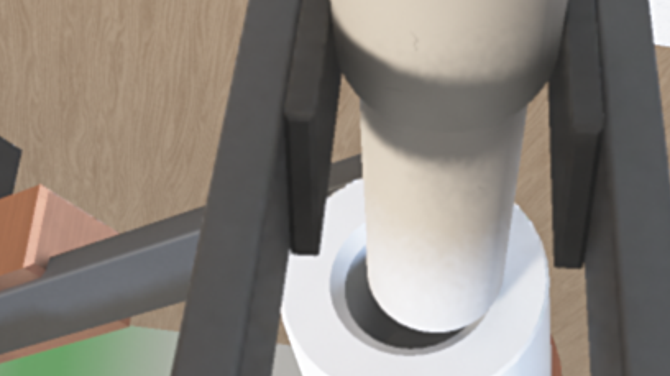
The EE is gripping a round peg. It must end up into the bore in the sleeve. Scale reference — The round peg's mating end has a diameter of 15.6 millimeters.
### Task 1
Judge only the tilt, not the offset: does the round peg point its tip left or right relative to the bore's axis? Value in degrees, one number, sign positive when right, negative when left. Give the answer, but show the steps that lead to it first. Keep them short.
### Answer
Tip at [435, 273]
50 mm back along its center line: [446, 24]
If it were straight, that would be at [392, 4]
The difference has a component of 49.4 px right
At about 11.66 px/mm, that's 49.4 / 11.66 = 4.2 mm
Its back end leans asin(4.2 / 50) = 5° that way, so its tip points left
So: -5
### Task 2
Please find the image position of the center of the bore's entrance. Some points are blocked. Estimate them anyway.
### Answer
[412, 279]
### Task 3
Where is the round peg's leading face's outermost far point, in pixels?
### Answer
[426, 224]
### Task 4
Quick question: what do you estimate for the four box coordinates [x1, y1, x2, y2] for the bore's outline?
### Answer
[342, 219, 482, 342]
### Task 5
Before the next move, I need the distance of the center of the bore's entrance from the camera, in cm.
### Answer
17.2 cm
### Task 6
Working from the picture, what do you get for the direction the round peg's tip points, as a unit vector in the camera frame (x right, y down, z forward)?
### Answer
[0.04, 0.47, 0.88]
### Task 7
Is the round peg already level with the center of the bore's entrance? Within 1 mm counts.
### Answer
yes
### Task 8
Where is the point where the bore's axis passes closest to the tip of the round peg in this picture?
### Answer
[411, 276]
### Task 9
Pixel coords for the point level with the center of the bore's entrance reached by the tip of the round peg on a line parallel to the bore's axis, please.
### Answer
[435, 277]
